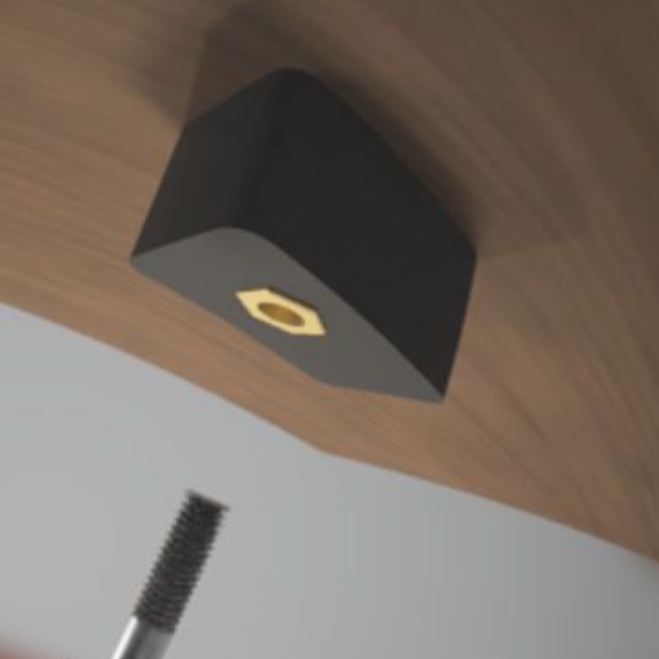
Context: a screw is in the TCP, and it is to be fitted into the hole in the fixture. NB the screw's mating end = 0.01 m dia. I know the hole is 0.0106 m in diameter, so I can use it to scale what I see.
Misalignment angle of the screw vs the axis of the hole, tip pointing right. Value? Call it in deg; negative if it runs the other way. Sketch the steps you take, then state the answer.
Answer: Tip at (208, 498)
30 mm back along its center line: (147, 635)
If it were straight, that would be at (147, 635)
The difference has a component of 0.0 px left
At about 4.9 px/mm, that's 0.0 / 4.9 = 0.0 mm
Its rear end leans asin(0.0 / 30) = 0° that way
=> 0

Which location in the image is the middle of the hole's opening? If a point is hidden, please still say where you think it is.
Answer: (281, 314)

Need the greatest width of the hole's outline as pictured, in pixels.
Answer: 52

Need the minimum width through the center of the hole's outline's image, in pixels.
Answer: 17

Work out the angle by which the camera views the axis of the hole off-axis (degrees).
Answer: 70

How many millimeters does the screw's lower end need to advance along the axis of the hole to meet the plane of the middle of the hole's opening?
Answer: 41.0 mm

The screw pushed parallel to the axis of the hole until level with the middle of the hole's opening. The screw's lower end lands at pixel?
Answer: (281, 307)
